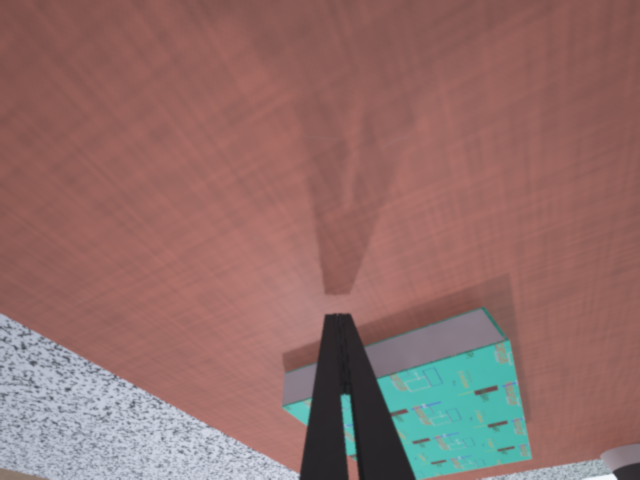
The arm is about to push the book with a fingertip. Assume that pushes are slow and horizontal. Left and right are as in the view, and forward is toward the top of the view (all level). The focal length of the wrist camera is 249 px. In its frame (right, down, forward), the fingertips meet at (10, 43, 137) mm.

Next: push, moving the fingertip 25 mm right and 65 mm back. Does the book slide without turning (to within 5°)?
Yes.

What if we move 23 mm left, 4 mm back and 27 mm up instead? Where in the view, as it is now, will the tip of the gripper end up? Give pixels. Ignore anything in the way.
(292, 372)

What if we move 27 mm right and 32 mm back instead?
(379, 351)

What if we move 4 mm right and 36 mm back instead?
(341, 355)
